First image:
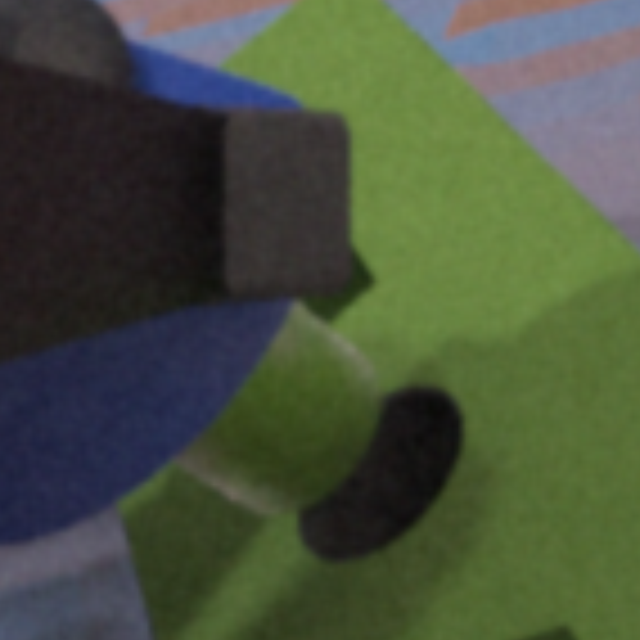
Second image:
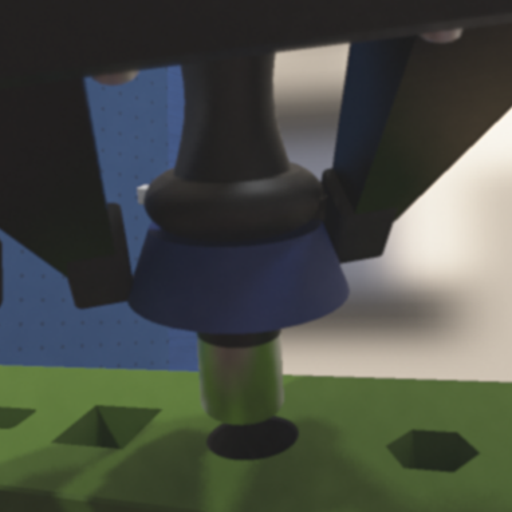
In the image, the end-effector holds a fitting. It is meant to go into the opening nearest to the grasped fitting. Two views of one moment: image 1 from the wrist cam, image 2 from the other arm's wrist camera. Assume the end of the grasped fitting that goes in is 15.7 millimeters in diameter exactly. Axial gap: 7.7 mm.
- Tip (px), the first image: (309, 432)
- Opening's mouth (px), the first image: (379, 469)
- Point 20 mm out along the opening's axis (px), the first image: (232, 337)
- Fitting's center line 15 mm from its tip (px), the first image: (190, 347)
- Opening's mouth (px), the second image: (252, 436)
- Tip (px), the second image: (242, 403)
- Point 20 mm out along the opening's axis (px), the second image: (239, 338)
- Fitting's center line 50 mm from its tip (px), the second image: (230, 141)
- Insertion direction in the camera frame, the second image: [0.14, 0.98, 0.17]
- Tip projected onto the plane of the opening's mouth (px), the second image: (247, 440)
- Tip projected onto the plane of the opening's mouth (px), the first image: (363, 479)

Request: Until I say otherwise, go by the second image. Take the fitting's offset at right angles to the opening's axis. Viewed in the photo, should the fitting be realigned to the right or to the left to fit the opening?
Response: Right

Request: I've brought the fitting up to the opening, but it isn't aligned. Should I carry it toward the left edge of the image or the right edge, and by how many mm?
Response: The right edge, 1 mm

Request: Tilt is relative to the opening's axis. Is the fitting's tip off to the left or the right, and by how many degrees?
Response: The left, 5°

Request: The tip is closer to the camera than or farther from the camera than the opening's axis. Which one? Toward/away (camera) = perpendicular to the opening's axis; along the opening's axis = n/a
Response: Closer

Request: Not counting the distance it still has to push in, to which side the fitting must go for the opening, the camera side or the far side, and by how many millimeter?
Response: To the far side, 1 mm.

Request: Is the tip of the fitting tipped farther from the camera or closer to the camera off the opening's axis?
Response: Farther

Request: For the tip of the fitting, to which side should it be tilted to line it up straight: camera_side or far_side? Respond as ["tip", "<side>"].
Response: ["tip", "camera_side"]
